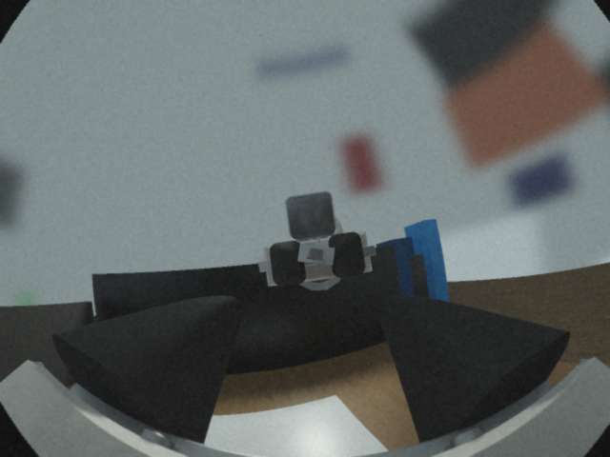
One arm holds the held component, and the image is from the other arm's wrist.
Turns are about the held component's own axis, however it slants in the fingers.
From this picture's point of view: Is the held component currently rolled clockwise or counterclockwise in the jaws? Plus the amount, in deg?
15.9° clockwise

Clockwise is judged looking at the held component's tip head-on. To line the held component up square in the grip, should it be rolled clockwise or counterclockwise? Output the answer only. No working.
counterclockwise

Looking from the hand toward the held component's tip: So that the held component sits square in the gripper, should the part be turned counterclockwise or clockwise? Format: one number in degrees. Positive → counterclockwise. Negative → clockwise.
-15.9

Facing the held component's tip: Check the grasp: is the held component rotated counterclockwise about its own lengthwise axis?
no
